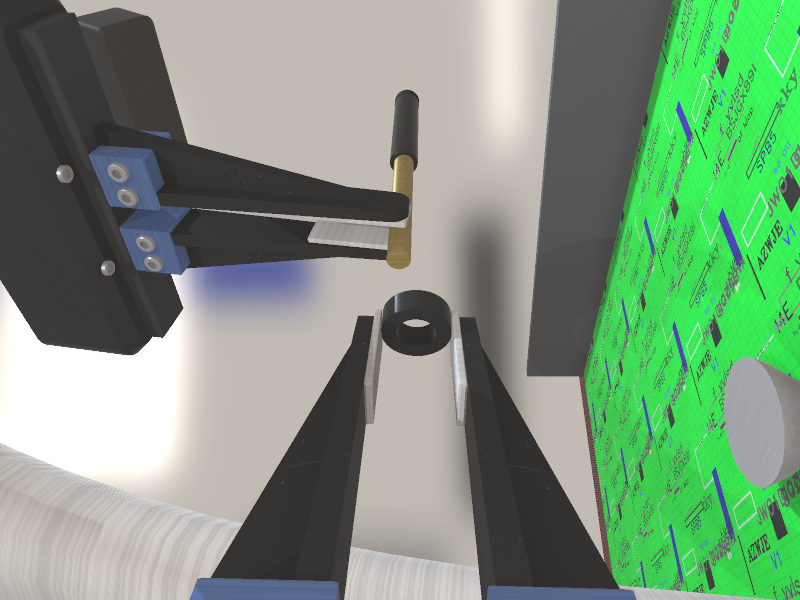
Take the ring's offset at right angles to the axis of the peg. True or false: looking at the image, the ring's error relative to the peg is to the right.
True
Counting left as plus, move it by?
5.2 mm
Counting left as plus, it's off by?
-5.2 mm
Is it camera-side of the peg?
Yes.
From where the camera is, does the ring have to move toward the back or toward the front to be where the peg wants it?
back
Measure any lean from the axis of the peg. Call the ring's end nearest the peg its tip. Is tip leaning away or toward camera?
toward
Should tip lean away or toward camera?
away
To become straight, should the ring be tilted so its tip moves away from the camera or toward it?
It should be tilted so its tip moves away from the camera.
